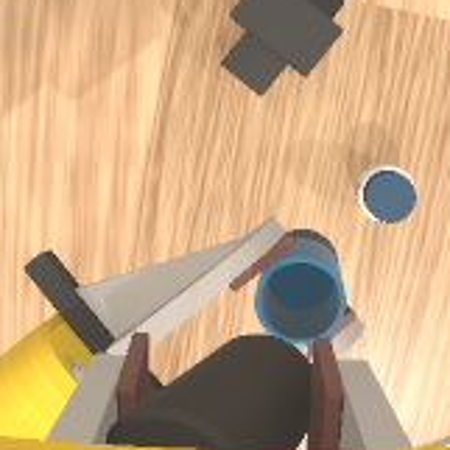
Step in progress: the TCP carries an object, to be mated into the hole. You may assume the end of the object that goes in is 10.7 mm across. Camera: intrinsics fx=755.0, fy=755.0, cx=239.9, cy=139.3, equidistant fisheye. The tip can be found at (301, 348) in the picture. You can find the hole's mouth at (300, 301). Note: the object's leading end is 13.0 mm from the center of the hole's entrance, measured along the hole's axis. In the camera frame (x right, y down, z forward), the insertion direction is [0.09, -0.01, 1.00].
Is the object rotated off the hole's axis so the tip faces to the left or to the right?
Right

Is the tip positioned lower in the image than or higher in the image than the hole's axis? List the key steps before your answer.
Tip at (301, 348), hole at (300, 301)
Gap along the axis ≈ 13.0 mm
Pushed straight in, it lands at (302, 330)
Its miss has a component of 28.5 px toward the bottom of the picture
Scale that way ≈ 4.71 px/mm
Offset = 28.5 / 4.71 = 6.1 mm
Final answer: Lower
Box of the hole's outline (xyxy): [260, 262, 340, 340]
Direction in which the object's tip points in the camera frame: [0.31, 0.01, 0.95]
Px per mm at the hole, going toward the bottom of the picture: 4.8
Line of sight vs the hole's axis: 13°
